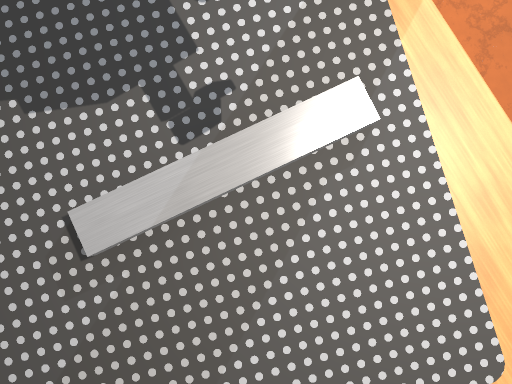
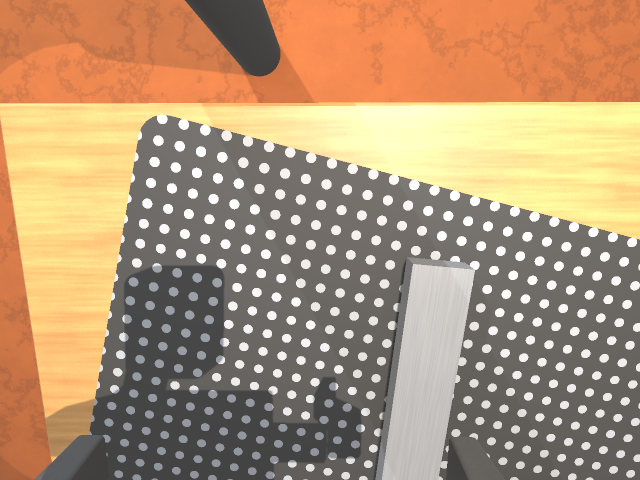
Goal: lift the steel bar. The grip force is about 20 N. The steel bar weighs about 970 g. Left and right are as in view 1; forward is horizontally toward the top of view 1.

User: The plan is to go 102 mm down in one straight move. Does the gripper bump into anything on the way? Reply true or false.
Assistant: false
